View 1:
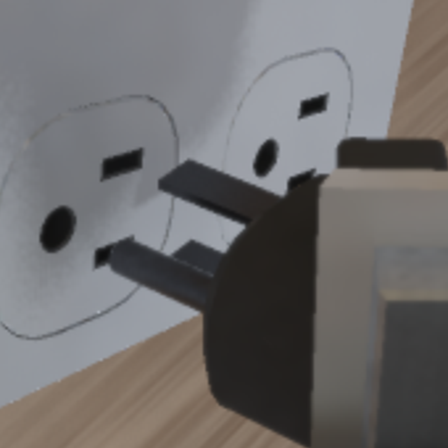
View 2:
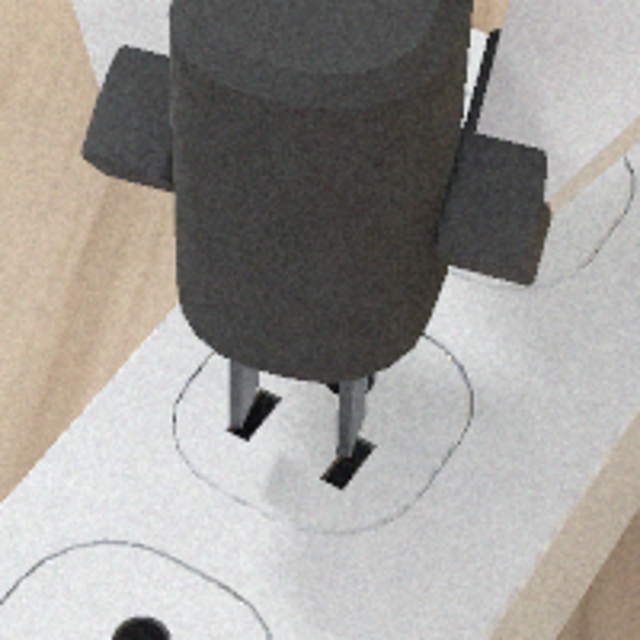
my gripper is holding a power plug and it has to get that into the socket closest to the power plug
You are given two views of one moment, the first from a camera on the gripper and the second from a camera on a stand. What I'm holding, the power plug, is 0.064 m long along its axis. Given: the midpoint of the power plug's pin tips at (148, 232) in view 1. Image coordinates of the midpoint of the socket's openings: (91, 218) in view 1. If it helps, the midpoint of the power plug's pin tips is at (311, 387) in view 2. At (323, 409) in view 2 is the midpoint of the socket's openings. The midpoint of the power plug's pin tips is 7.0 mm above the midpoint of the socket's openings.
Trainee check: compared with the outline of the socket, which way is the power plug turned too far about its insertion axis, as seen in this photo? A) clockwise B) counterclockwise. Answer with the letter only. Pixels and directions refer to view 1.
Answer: B
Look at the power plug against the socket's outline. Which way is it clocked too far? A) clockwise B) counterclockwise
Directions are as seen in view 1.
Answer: B
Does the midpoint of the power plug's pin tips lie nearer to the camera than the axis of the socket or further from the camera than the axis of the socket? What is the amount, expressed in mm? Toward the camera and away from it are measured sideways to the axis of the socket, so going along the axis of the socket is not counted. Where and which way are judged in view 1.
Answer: further, 2.8 mm
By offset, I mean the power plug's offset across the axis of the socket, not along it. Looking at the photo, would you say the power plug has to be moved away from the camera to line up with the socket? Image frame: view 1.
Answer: No
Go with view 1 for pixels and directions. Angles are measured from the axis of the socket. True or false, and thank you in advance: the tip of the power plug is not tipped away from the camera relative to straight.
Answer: True
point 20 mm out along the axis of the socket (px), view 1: (211, 275)
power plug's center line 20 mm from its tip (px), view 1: (276, 288)
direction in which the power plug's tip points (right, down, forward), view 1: [-0.84, -0.38, 0.38]
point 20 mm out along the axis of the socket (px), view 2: (332, 293)
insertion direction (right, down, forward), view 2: [-0.02, 0.74, 0.67]
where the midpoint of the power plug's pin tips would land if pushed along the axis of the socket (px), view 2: (308, 426)
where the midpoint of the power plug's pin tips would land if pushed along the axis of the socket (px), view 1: (108, 213)
